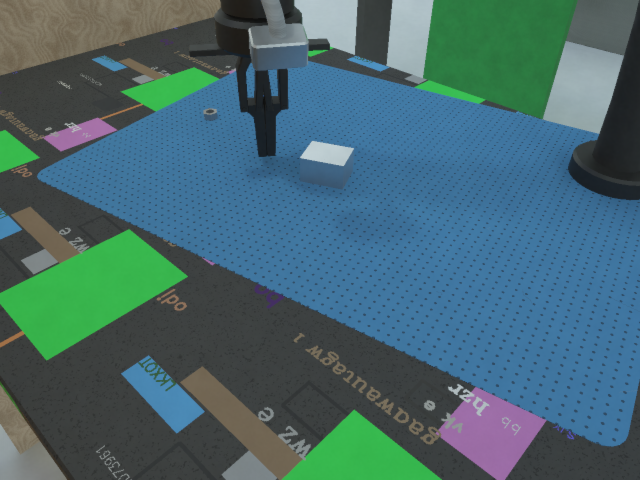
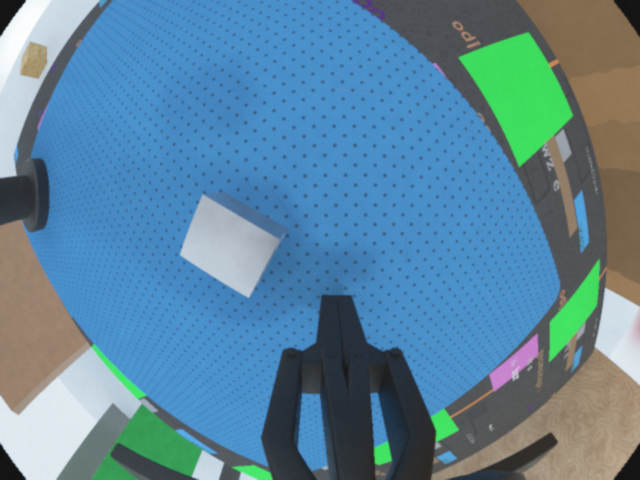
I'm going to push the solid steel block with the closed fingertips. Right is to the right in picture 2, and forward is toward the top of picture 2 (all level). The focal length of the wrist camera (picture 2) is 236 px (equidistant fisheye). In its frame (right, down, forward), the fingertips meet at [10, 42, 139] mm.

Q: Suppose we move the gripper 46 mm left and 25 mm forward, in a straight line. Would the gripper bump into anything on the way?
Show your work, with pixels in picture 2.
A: Path of the gripper's tip: [335, 308] to [257, 269]
Height above the table: 11 mm to 11 mm
After 36 mm, a finger hits the solid steel block at [258, 278].
Answer: Yes
